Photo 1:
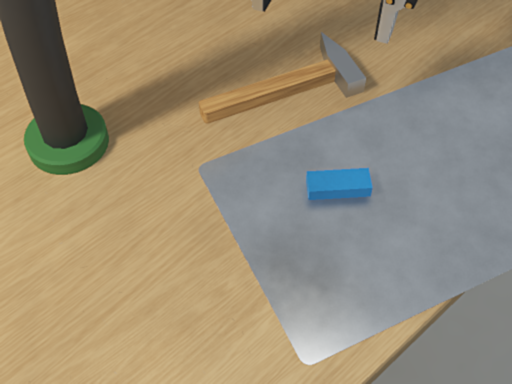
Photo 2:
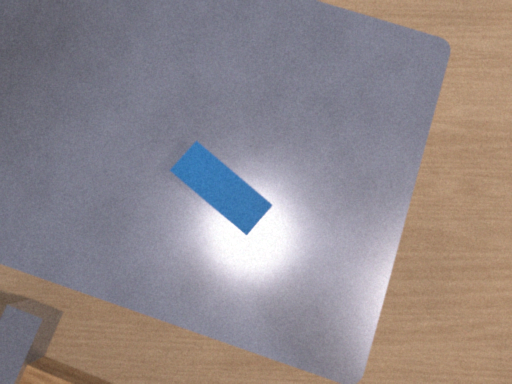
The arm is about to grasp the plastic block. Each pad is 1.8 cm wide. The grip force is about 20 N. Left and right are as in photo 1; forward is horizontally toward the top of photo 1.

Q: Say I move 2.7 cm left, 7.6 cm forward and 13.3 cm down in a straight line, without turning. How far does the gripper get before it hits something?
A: All the way
